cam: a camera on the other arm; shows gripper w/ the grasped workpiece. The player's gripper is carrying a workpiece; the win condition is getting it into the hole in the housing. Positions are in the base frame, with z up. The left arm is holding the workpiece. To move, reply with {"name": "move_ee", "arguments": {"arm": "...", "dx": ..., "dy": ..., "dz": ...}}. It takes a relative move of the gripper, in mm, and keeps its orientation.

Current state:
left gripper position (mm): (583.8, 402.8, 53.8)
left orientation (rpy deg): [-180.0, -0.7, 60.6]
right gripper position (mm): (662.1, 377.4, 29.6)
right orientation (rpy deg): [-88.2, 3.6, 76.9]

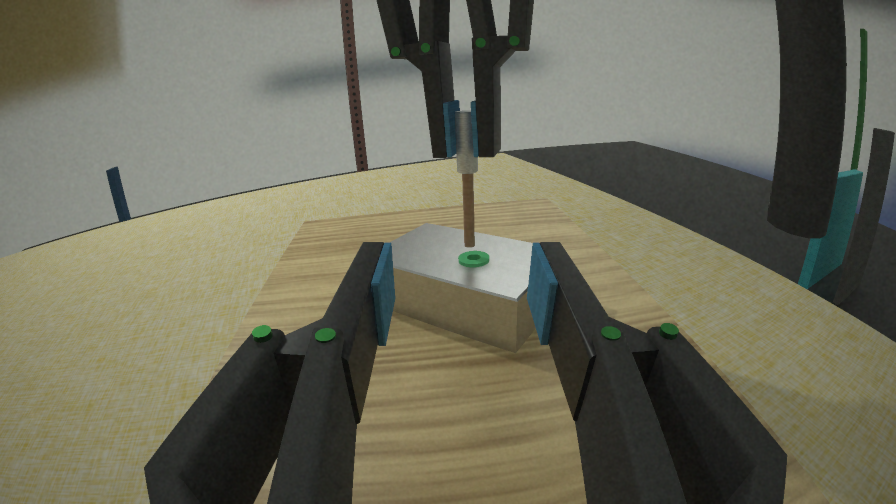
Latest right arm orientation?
[-88.2, 3.6, 76.9]

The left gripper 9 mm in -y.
{"name": "move_ee", "arguments": {"arm": "left", "dx": 0.0, "dy": -9.0, "dz": 0.0}}
